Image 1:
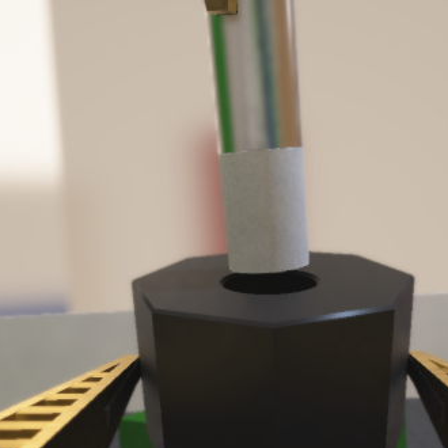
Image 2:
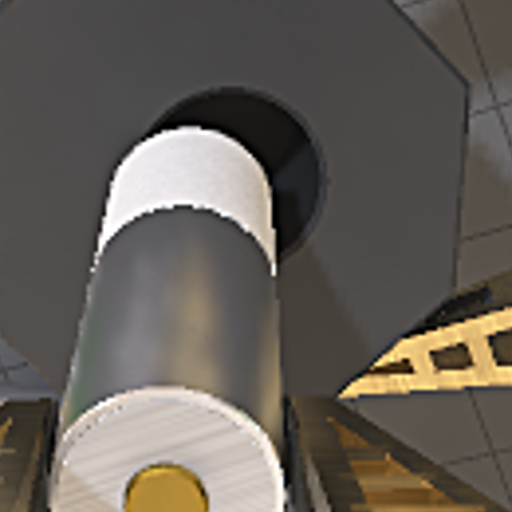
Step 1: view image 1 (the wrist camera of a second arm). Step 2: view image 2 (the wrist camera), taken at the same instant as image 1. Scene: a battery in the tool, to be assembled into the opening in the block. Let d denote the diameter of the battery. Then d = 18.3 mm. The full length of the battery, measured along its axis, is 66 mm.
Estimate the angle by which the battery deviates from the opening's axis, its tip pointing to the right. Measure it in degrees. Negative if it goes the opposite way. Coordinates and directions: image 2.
3
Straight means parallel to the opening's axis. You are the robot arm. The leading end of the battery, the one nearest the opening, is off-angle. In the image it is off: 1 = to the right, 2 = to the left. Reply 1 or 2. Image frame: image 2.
1
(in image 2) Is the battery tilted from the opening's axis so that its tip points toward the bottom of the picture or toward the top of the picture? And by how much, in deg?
Up, 5°
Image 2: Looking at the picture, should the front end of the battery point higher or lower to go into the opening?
lower
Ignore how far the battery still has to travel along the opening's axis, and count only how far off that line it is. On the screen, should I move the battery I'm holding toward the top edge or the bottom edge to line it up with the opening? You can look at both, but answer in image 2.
top
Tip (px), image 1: (269, 267)
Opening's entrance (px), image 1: (269, 280)
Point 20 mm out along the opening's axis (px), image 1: (268, 187)
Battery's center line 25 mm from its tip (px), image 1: (260, 153)
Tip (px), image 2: (190, 204)
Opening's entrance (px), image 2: (230, 184)
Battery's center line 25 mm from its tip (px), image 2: (183, 290)
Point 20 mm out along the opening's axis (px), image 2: (238, 233)
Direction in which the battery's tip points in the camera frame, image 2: [0.05, -0.41, 0.91]
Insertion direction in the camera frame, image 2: [0.00, -0.33, 0.94]
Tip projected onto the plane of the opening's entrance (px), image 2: (190, 200)
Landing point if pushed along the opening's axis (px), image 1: (269, 275)
